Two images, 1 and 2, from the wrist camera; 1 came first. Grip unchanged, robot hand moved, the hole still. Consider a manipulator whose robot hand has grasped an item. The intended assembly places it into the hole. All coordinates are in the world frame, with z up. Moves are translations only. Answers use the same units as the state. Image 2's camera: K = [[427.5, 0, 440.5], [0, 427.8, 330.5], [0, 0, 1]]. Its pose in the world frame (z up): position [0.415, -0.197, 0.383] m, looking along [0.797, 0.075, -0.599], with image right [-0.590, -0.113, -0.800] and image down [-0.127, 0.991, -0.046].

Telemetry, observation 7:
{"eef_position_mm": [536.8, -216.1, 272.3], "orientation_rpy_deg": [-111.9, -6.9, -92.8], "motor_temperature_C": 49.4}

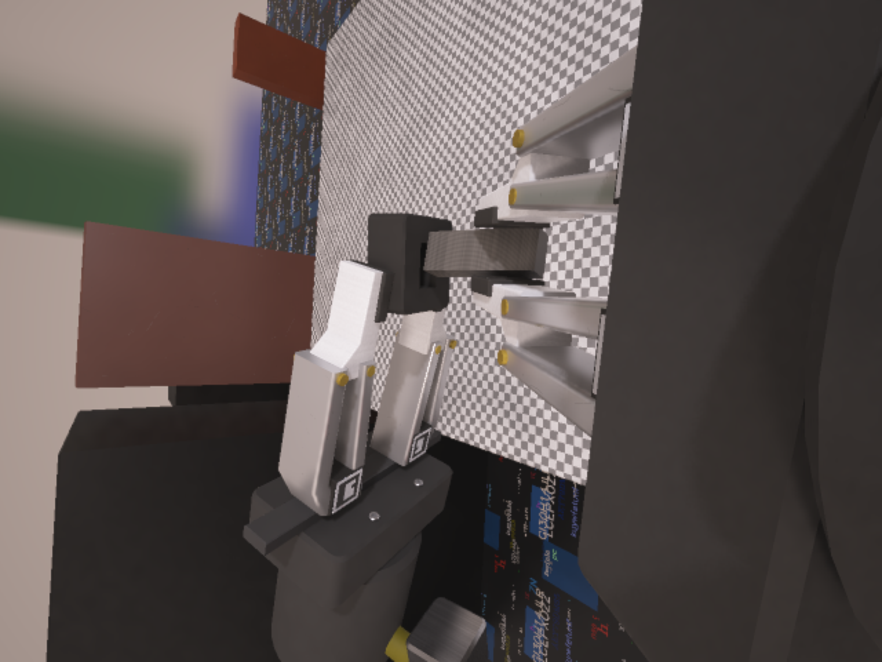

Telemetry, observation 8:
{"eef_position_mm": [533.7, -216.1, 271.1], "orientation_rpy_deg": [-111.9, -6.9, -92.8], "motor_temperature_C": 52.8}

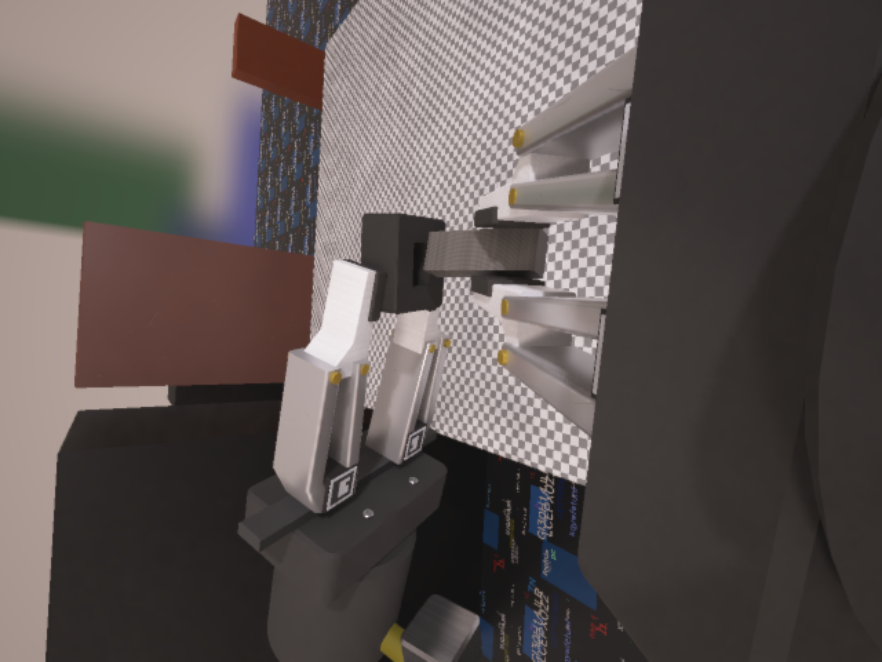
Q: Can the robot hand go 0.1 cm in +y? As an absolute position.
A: [533.7, -215.1, 271.1]
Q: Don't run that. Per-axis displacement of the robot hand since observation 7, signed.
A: [-3.1, 0.0, -1.2]
